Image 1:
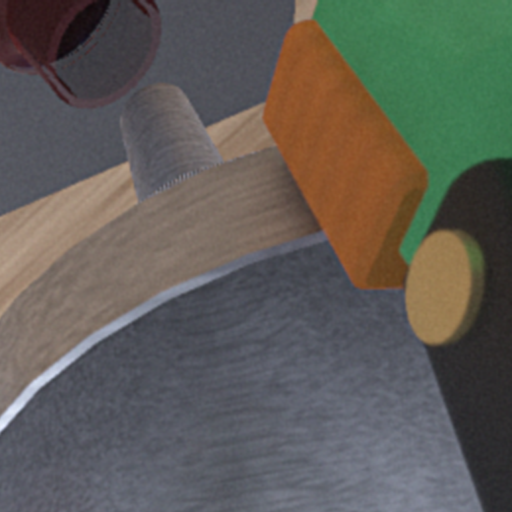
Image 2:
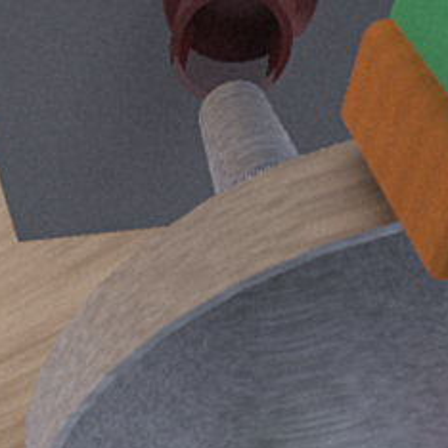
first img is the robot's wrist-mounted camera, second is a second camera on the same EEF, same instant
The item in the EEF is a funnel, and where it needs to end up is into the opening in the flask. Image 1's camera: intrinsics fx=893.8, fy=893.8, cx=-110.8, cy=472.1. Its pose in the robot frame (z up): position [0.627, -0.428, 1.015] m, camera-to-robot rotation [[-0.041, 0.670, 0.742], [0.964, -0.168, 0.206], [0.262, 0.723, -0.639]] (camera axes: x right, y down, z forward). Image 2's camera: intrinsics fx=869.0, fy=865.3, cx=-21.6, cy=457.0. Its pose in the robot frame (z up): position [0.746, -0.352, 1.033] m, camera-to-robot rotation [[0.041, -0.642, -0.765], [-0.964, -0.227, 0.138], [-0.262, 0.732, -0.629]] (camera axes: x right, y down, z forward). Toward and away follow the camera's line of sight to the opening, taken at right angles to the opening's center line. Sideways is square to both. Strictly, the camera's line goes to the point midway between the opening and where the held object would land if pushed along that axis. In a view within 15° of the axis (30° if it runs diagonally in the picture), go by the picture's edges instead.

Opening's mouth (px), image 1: (104, 49)
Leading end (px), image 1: (154, 116)
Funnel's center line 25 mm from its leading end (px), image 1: (194, 218)
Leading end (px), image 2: (232, 112)
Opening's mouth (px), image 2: (229, 47)
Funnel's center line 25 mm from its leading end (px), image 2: (270, 211)
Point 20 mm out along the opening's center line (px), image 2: (218, 107)
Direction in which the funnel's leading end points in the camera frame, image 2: [0.00, -0.75, 0.66]
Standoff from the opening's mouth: 21 mm
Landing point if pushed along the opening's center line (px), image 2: (242, 48)
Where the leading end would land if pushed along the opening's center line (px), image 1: (92, 51)
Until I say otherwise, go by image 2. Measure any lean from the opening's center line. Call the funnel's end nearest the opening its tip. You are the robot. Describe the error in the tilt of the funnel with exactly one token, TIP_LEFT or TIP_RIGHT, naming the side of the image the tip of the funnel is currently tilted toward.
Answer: TIP_LEFT
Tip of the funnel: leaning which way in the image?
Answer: Left
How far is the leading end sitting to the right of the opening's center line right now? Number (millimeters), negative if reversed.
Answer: 2
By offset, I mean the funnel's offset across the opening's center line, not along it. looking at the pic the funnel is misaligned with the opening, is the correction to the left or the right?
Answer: to the left
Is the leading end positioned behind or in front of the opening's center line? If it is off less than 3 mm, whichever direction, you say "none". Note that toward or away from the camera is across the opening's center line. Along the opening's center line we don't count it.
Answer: none
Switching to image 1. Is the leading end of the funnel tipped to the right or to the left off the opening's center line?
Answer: Right
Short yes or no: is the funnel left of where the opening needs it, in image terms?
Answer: Yes
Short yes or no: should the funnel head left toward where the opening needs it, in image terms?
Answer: No
